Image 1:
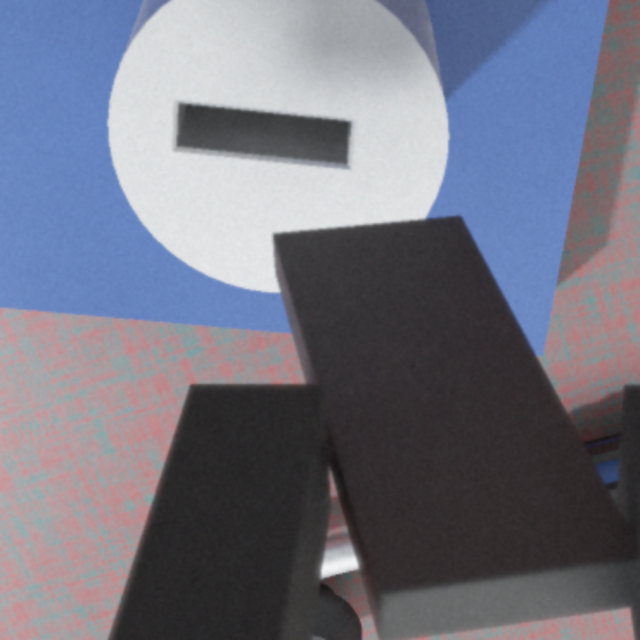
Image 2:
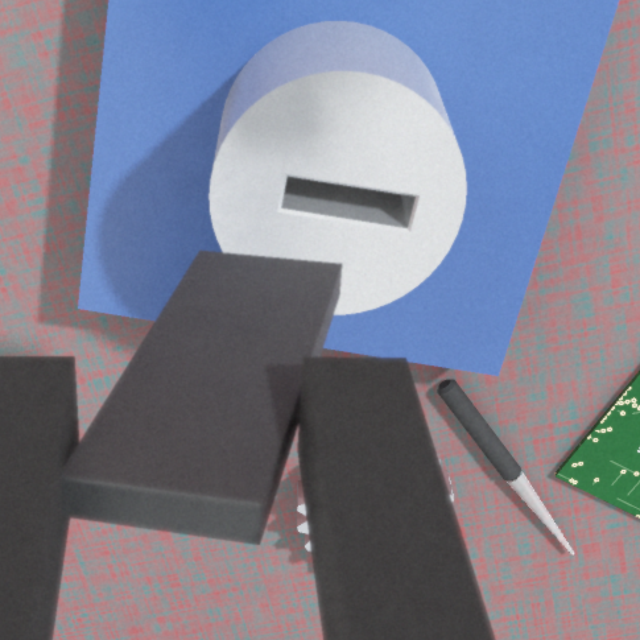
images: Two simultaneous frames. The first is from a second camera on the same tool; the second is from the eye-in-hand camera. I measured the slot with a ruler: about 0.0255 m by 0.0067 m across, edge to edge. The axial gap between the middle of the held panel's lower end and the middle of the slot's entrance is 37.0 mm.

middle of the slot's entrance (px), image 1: (264,135)
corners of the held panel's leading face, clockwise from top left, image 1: (271,232), (460,214), (460,255), (274,273)
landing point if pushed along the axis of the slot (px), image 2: (273,195)
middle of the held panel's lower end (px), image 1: (368,243)
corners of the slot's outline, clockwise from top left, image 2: (287,177), (416,197), (407,229), (280,209)
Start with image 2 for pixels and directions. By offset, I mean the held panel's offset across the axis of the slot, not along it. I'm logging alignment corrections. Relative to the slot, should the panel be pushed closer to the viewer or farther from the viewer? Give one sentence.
It should be pushed farther from the viewer.
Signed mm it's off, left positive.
15 mm
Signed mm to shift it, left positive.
-15 mm
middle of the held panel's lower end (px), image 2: (269,272)
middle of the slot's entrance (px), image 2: (347,203)
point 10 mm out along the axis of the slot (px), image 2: (349,222)
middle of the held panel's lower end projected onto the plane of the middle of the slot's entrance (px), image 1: (363,140)
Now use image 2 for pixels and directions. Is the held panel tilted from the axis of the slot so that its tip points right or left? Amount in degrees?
right, 9°
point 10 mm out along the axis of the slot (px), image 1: (261,160)
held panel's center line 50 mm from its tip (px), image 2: (205,410)
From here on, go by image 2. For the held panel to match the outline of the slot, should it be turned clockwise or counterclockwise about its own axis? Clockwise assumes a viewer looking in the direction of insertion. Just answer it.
clockwise
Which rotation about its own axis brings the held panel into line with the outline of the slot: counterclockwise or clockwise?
clockwise
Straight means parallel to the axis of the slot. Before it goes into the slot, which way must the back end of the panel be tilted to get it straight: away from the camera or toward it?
The back end must be tilted 2° away from the camera.
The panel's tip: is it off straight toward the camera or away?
Away, by 2°.
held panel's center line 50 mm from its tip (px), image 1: (452,451)
